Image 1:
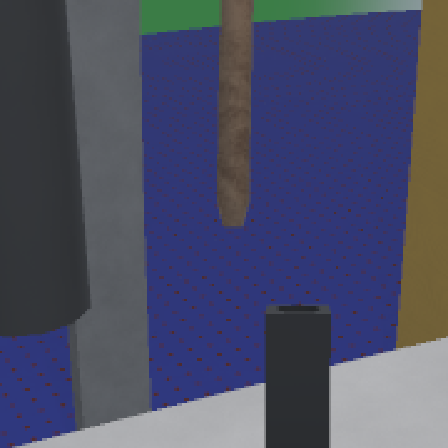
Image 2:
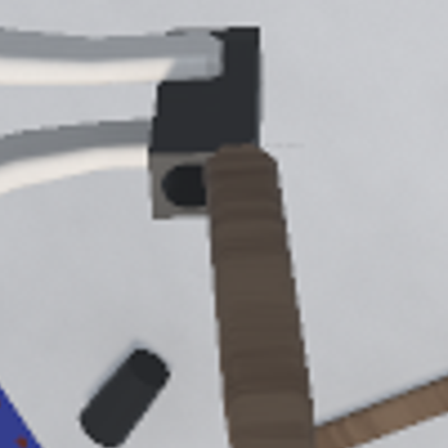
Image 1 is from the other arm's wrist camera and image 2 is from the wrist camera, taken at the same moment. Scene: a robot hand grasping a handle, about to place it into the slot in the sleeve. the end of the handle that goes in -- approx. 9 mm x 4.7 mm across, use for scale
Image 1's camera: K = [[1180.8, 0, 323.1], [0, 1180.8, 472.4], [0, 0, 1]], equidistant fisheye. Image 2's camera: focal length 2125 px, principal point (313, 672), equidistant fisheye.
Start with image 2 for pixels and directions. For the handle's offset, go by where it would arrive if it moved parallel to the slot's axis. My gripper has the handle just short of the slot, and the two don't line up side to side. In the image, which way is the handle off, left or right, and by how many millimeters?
Right, 4.3 mm
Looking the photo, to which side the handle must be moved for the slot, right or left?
Left
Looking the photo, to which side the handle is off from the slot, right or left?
Right
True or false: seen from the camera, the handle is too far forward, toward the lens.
True
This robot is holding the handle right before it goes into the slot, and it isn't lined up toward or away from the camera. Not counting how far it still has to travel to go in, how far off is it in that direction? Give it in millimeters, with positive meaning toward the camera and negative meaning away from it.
+10.7 mm
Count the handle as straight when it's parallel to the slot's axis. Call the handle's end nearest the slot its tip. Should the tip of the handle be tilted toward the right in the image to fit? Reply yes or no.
yes
